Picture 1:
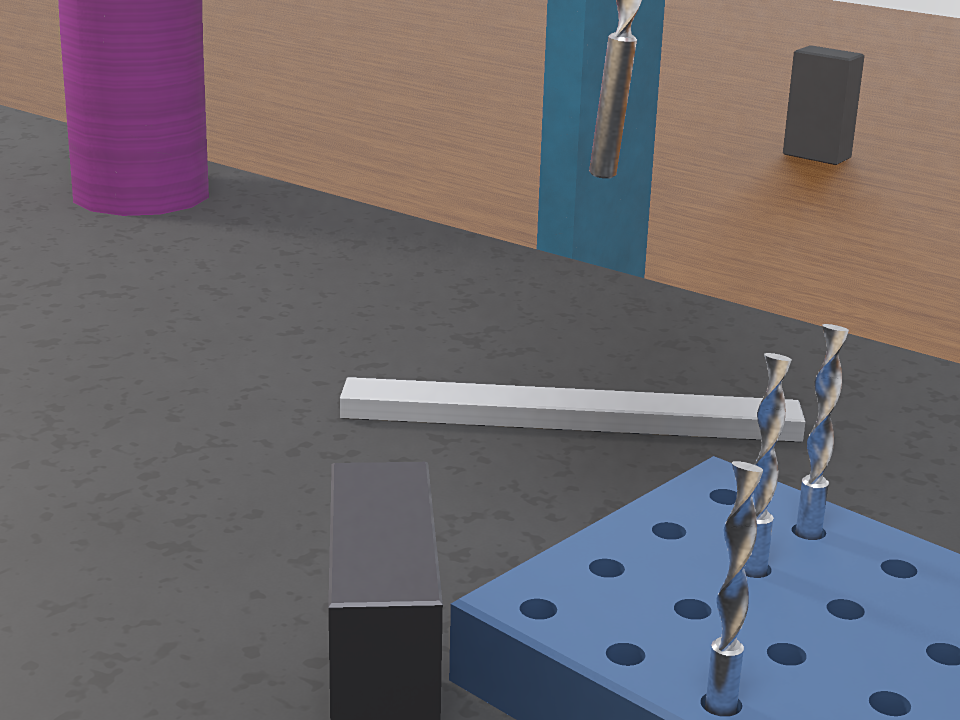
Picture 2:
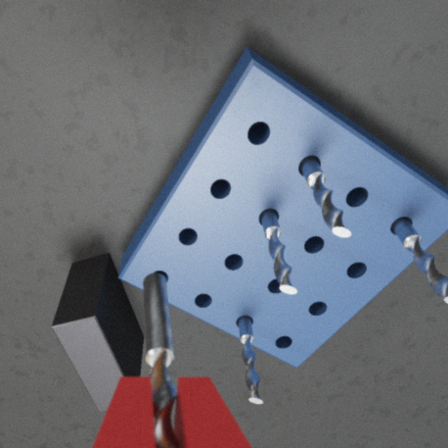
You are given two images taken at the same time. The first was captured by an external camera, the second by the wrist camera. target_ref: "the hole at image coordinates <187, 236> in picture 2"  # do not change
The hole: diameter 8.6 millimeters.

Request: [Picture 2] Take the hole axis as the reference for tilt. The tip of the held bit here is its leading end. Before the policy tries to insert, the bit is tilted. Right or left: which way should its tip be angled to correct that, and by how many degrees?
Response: Right, 5 degrees
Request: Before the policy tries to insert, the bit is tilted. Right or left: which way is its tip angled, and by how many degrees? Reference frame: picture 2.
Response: Left, 5 degrees
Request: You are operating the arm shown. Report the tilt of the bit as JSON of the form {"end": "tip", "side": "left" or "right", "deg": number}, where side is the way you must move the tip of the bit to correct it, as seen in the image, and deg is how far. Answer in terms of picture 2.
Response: {"end": "tip", "side": "right", "deg": 5}
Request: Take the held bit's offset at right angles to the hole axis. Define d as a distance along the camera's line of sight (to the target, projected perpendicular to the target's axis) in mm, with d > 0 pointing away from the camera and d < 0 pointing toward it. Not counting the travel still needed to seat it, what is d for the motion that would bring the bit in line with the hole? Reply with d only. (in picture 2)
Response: 31.9
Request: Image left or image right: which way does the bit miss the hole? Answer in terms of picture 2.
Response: Image left
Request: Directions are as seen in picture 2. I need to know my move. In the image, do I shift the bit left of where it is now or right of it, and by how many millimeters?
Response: Right of it, 11.0 mm
